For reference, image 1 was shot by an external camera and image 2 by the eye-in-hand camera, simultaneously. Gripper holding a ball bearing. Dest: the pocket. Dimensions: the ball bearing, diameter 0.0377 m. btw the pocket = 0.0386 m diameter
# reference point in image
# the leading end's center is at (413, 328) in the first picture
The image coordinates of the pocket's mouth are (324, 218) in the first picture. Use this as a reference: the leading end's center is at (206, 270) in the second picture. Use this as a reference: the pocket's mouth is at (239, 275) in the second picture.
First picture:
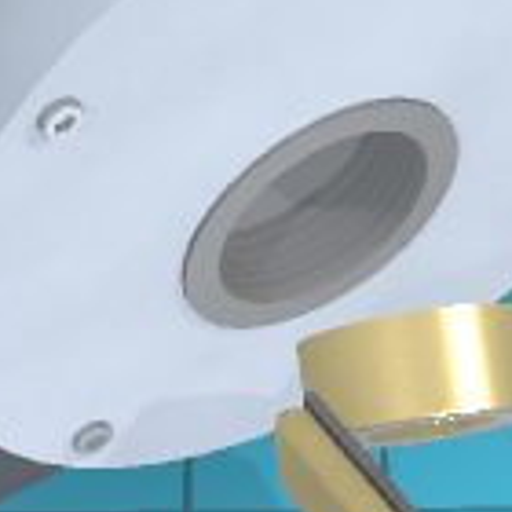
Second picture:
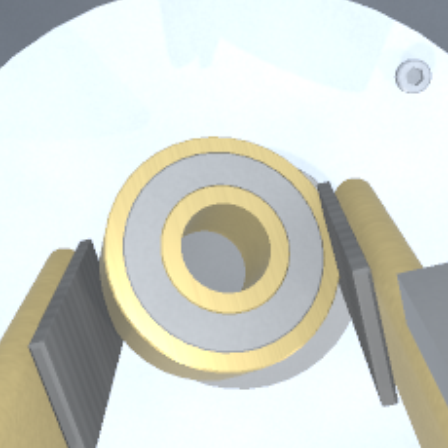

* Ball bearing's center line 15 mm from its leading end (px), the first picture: (428, 422)
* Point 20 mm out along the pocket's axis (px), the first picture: (390, 309)
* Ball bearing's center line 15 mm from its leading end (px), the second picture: (224, 249)
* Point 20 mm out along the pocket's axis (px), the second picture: (242, 308)
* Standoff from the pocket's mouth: 20 mm
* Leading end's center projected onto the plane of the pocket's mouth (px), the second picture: (208, 241)
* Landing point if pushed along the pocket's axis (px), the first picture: (347, 237)
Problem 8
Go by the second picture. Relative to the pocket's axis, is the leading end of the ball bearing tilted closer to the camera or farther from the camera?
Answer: Farther
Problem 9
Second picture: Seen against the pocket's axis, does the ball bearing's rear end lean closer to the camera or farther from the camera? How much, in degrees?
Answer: Closer, 30°
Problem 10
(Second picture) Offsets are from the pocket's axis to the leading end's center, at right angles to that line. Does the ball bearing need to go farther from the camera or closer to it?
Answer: Farther from the camera, by 7 mm.
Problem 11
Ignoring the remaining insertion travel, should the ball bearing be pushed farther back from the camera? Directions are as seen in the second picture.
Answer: Yes.
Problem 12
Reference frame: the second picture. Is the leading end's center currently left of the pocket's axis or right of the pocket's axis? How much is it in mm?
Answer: Left, 6 mm
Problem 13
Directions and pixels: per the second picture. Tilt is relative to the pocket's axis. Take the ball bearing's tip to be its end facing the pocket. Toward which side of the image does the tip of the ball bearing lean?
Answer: Left
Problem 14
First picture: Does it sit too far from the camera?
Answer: Yes.
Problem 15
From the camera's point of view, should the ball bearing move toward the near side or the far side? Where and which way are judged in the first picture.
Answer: Toward the near side.
